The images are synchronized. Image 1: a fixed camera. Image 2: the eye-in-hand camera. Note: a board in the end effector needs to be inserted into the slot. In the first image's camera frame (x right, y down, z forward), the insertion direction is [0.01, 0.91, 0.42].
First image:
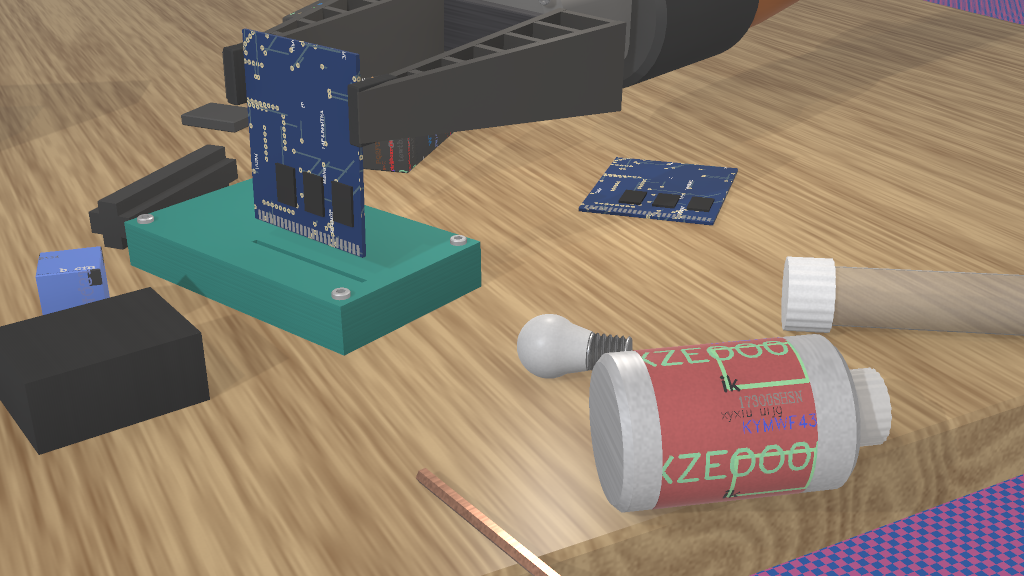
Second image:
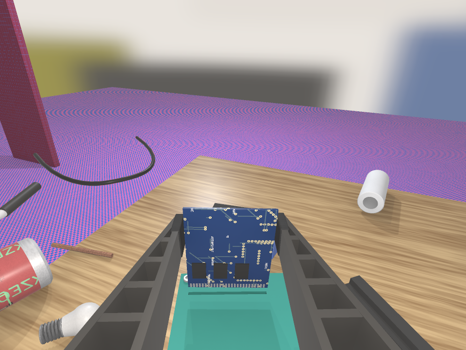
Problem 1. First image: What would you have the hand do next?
Move the board 1.1 mm left and 0.9 mm to the near side. Then slide it straight in.
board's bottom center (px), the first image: (308, 237)
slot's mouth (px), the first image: (307, 260)
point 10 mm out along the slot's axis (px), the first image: (304, 233)
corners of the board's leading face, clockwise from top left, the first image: (256, 219), (260, 217), (364, 256), (360, 257)
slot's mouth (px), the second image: (227, 293)
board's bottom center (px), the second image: (228, 286)
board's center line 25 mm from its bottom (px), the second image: (228, 260)
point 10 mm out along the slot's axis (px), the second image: (228, 282)
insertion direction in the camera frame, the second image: [-0.03, 0.90, 0.44]
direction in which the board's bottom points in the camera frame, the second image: [-0.03, 0.88, 0.47]
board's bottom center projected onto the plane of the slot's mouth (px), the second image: (227, 294)
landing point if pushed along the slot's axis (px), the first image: (310, 258)
